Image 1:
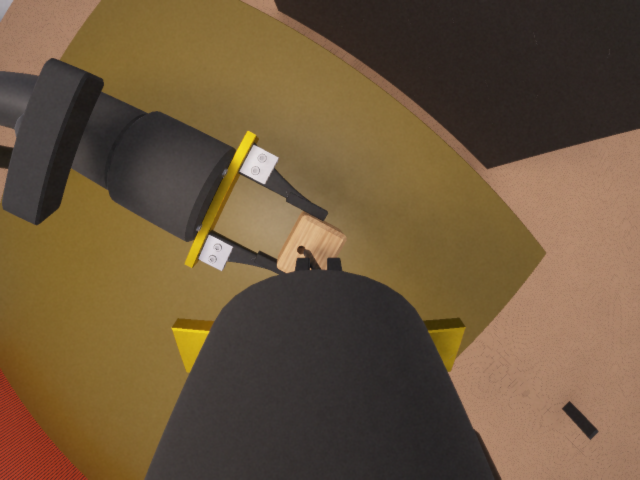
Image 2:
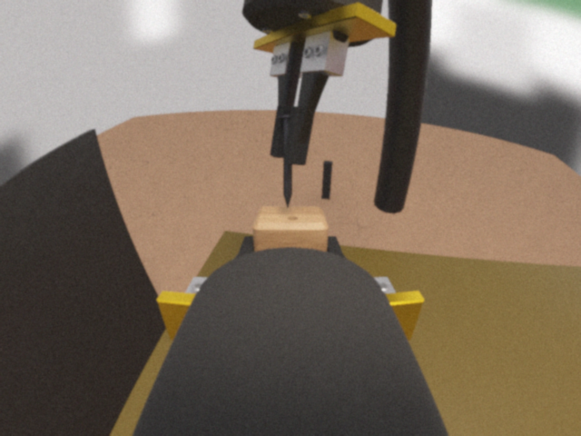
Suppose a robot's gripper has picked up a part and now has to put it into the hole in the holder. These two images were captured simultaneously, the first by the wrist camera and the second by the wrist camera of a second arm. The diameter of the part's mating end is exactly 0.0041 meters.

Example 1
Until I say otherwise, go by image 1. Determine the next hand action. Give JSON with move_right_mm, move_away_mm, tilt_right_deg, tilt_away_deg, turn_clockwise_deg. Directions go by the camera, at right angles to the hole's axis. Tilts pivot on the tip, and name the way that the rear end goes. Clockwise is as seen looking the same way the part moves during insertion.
{"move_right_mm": -2.0, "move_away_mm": 1.3, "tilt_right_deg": -6, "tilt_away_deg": -5, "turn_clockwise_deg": 0}
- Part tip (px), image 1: (305, 249)
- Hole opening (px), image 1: (301, 250)
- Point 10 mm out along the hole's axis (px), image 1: (302, 255)
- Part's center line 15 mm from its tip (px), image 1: (310, 259)
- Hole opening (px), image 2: (292, 218)
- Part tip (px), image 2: (287, 207)
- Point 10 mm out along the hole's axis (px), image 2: (292, 198)
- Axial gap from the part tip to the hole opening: 5.1 mm
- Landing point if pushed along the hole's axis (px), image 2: (287, 217)
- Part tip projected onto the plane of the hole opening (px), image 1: (304, 247)

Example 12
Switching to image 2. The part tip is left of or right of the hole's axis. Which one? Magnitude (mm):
2.3 mm left

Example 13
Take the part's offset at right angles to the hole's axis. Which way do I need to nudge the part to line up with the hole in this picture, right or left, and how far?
Right, 2.3 mm
